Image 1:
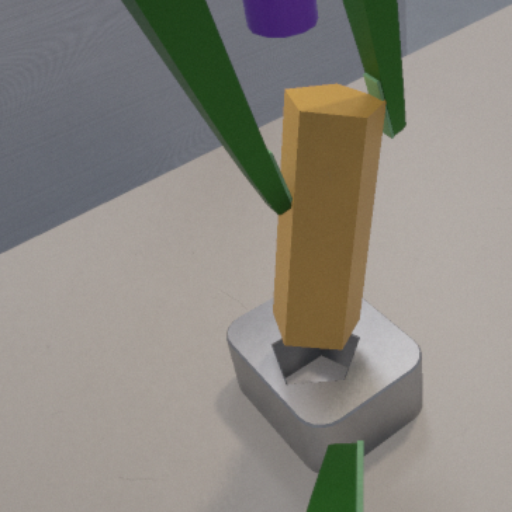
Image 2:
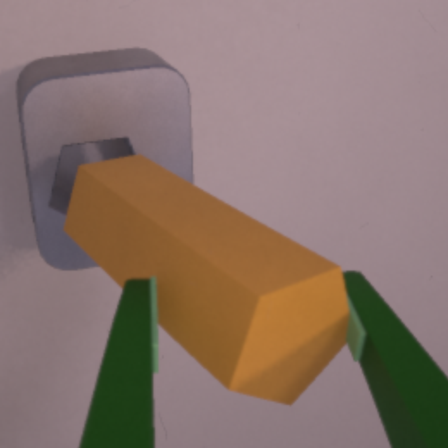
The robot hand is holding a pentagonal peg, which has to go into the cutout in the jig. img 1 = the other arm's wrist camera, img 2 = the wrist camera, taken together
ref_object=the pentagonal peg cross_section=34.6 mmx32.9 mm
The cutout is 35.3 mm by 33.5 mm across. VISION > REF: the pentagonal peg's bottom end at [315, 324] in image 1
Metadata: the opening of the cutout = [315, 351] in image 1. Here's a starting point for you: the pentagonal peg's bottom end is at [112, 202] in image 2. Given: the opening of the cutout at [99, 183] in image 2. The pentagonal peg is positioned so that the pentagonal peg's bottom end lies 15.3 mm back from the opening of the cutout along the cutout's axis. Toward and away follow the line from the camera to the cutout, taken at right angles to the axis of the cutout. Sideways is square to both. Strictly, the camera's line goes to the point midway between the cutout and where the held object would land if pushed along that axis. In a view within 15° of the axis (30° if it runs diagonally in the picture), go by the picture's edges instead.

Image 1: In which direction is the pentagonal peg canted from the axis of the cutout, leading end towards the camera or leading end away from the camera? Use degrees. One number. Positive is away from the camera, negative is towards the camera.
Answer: -8.8

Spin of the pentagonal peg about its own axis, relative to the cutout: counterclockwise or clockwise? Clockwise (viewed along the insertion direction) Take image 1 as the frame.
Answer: Clockwise

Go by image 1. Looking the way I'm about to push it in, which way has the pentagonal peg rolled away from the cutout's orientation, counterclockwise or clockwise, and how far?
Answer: Clockwise, 2.9°.

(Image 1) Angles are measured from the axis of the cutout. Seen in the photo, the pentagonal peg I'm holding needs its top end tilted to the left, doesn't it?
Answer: Yes

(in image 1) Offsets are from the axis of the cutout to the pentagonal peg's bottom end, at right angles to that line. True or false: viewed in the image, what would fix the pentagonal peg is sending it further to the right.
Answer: False

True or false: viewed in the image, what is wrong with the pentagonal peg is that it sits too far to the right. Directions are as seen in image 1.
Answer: True

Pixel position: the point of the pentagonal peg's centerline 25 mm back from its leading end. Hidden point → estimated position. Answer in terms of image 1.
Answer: [320, 270]

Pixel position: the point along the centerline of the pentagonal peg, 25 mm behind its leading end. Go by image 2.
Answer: [148, 231]

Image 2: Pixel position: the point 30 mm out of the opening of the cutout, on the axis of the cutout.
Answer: [116, 221]

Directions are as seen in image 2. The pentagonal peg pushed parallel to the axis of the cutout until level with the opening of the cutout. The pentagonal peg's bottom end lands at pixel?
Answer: [103, 184]

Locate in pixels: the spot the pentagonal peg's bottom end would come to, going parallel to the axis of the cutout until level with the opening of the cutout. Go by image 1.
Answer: [319, 350]
